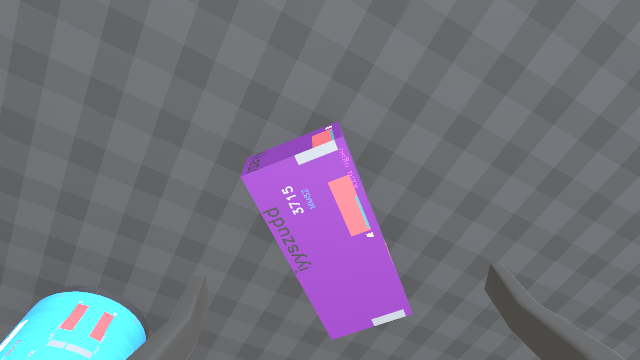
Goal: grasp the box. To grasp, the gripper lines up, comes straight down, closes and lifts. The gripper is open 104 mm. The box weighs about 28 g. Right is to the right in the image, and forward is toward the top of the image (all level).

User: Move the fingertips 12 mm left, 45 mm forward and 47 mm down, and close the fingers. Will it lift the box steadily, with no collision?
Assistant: No

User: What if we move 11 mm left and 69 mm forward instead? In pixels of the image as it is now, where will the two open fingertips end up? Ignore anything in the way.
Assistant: (134, 104) and (496, 95)

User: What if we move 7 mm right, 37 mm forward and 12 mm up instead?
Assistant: (205, 221) and (552, 209)

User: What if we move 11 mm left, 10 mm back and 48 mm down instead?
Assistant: (211, 237) and (418, 229)

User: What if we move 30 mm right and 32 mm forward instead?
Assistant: (287, 211) and (593, 201)

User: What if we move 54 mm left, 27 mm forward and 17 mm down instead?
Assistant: (61, 205) and (341, 195)

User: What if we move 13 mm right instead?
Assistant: (242, 288) and (519, 276)

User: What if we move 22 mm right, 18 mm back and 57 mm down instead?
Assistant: (279, 238) and (471, 231)

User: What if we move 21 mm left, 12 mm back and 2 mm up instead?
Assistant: (153, 320) and (428, 308)
